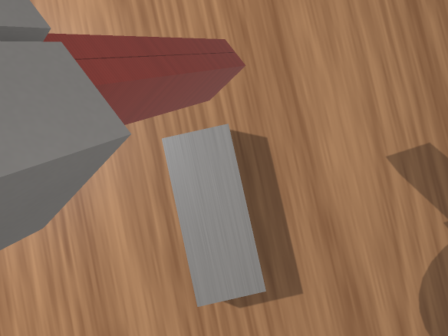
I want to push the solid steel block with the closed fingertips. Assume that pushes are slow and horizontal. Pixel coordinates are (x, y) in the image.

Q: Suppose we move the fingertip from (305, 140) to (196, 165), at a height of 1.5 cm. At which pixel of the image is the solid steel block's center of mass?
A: (214, 211)

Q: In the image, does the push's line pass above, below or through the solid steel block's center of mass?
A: Above it

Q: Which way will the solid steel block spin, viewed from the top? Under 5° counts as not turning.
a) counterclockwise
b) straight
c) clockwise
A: a
